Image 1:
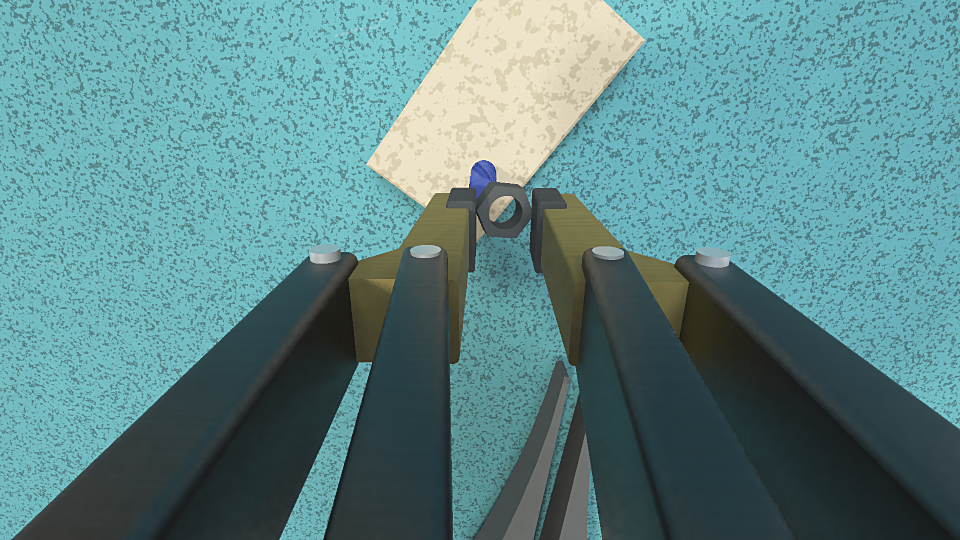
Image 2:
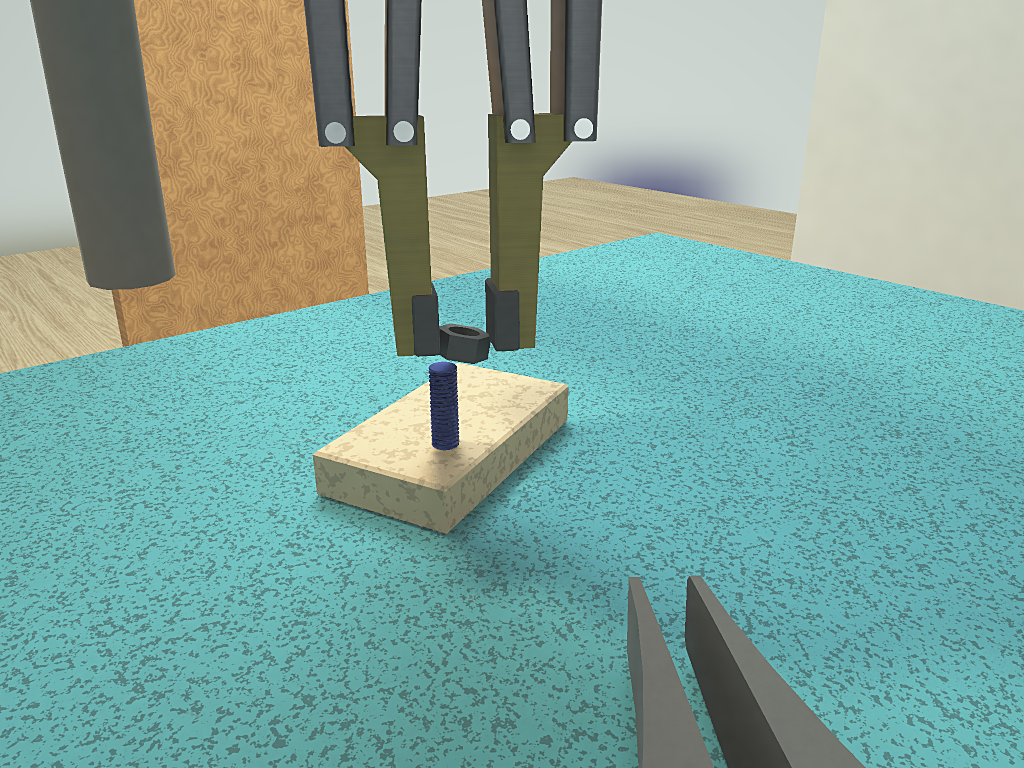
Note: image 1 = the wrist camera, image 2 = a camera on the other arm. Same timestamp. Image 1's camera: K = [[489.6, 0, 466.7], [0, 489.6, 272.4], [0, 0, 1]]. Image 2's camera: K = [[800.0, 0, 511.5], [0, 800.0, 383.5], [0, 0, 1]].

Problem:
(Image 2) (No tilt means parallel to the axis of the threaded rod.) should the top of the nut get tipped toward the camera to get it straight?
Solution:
yes
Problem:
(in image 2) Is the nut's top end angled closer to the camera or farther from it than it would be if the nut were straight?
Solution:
It's angled farther from the camera.
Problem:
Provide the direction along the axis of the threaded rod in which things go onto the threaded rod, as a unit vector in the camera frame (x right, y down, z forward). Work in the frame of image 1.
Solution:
[0.04, -0.42, 0.91]
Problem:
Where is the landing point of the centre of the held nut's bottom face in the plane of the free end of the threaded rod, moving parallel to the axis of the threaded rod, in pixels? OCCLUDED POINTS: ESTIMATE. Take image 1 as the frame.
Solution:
[499, 202]
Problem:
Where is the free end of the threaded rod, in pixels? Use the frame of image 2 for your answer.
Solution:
[442, 366]
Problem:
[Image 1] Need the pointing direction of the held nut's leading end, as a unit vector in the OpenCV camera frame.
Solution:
[-0.16, -0.35, 0.92]
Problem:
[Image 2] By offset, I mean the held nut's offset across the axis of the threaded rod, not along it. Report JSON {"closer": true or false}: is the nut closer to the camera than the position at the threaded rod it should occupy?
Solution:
{"closer": true}
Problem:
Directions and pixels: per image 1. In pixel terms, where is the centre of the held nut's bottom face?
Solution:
[499, 206]
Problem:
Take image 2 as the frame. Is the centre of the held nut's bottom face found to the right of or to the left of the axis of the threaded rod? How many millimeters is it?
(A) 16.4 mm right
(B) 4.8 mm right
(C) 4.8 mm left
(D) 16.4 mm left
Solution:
B
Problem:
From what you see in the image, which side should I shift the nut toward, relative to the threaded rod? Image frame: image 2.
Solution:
The left
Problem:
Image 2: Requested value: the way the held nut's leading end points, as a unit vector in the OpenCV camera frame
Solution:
[-0.18, 0.94, 0.29]
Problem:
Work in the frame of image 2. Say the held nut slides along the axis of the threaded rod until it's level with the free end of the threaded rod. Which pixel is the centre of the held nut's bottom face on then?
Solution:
[460, 369]
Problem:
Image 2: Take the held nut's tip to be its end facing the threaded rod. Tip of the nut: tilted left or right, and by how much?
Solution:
Left by 11°
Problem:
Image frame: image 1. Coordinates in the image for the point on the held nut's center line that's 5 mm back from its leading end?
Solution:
[504, 211]
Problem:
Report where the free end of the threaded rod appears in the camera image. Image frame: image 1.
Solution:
[482, 192]
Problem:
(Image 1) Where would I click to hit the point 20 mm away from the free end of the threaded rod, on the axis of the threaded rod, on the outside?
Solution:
[481, 215]
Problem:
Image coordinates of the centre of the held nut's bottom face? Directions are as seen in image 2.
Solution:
[460, 355]
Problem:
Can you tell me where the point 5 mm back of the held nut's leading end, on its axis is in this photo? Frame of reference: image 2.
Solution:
[463, 337]
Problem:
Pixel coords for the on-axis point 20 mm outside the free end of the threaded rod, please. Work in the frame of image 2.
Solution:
[440, 295]
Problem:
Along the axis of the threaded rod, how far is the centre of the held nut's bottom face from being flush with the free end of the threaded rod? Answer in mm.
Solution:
3.9 mm
